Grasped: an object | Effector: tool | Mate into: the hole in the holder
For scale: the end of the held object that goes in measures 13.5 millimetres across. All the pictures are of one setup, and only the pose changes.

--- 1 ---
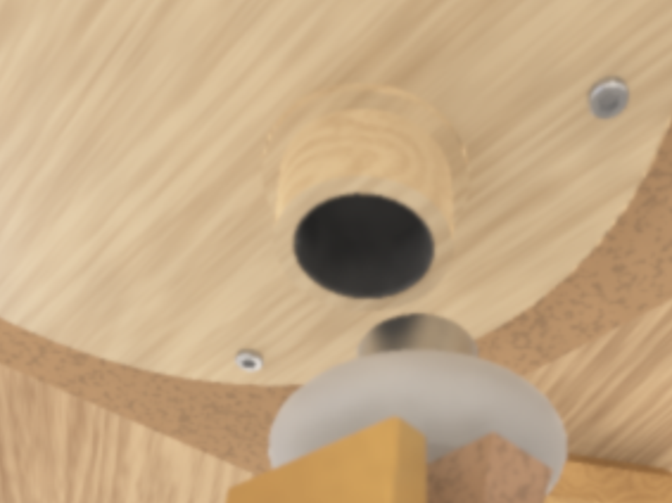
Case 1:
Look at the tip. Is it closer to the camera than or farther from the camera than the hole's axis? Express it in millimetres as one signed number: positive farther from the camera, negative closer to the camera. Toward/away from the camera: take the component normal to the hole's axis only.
6.9
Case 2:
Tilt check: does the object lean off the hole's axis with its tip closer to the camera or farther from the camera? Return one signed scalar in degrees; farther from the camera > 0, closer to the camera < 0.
0.5
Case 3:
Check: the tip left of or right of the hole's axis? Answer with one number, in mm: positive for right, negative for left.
5.9
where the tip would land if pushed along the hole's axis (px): (416, 296)

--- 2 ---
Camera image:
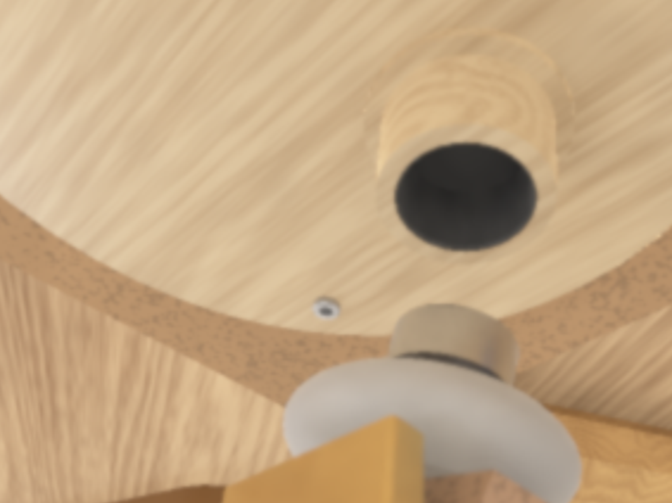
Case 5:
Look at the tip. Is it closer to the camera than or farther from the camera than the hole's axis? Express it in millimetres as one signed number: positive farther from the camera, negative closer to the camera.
5.6
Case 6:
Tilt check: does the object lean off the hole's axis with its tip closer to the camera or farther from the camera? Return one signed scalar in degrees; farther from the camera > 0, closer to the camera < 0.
-6.5
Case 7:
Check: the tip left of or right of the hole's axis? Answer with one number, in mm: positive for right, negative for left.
-0.2
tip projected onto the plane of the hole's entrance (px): (461, 239)

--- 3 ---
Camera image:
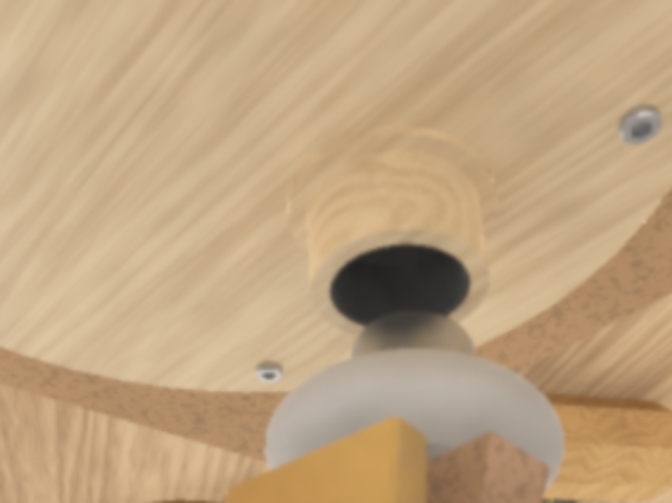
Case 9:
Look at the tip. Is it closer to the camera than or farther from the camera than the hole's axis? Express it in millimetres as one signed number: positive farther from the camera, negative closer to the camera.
4.1
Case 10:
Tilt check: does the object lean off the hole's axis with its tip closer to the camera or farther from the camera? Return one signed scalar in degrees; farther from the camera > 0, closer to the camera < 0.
6.7
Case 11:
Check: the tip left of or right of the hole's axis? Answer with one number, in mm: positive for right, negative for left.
0.8
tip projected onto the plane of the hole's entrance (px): (409, 312)

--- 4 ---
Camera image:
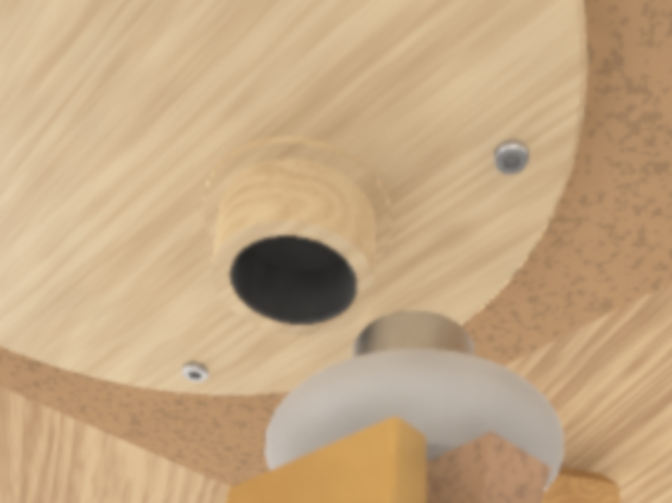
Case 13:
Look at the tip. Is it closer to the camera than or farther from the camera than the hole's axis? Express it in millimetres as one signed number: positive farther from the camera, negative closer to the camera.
-3.8
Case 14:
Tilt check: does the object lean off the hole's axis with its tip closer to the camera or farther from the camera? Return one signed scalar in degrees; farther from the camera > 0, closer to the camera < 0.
0.0
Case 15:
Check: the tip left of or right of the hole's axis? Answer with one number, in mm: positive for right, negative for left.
13.8
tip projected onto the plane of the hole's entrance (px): (412, 267)

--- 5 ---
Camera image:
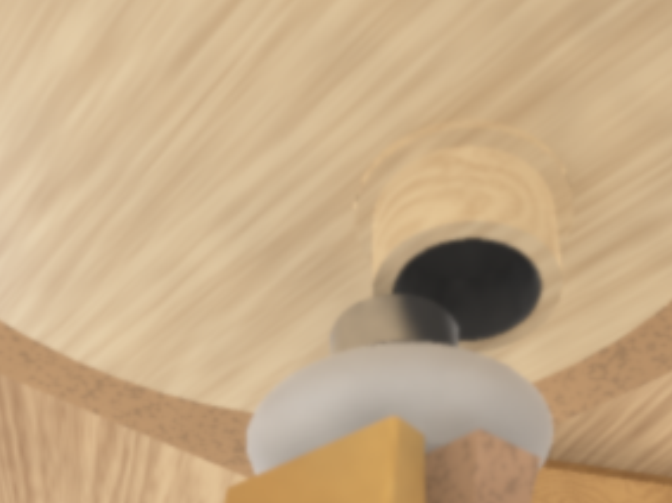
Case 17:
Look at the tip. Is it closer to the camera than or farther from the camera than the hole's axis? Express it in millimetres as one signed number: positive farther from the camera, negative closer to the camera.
4.5
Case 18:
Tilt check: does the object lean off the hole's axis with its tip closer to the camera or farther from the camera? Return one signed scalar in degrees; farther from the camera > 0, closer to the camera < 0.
-5.0
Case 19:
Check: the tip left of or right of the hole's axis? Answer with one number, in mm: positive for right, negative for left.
-7.7
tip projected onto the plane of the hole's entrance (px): (393, 325)

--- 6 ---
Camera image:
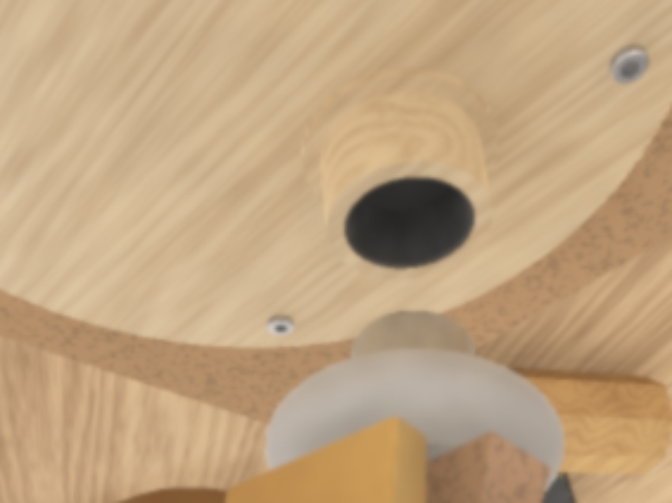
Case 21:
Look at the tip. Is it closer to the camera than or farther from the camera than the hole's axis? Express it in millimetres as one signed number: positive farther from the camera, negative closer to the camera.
1.3
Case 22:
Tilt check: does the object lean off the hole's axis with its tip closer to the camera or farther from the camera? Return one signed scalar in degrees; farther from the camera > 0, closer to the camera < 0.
6.3
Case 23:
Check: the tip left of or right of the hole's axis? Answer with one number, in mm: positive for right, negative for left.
-1.4
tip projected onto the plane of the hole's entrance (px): (398, 235)

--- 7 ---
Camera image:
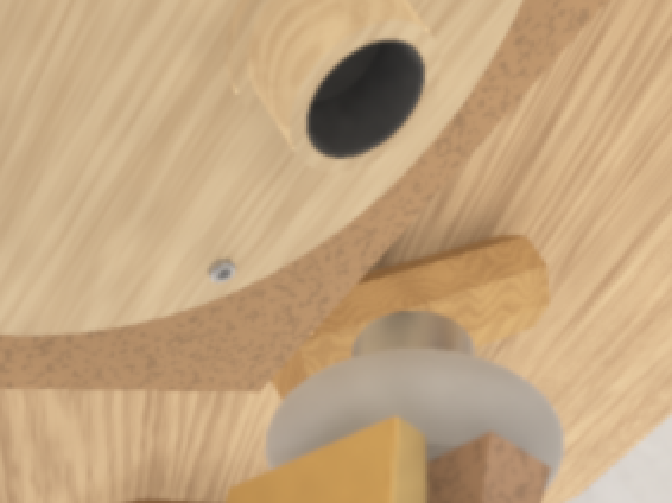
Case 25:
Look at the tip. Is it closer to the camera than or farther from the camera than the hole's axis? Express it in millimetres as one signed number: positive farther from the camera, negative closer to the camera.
3.0
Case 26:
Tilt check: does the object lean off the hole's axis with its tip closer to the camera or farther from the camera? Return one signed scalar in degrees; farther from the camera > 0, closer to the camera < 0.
21.5
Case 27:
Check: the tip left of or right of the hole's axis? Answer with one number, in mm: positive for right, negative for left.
-10.5
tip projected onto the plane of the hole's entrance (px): (302, 175)

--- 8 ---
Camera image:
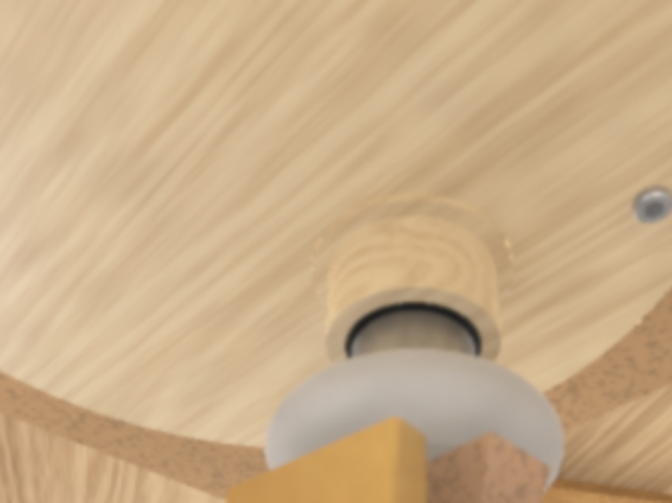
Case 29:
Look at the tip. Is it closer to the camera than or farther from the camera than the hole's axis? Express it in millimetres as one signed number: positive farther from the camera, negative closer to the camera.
0.0
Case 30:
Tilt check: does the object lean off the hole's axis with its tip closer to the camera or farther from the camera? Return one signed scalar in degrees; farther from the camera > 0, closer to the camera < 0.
0.0
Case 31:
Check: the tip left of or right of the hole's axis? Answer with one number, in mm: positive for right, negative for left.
0.0
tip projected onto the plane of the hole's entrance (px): (413, 348)
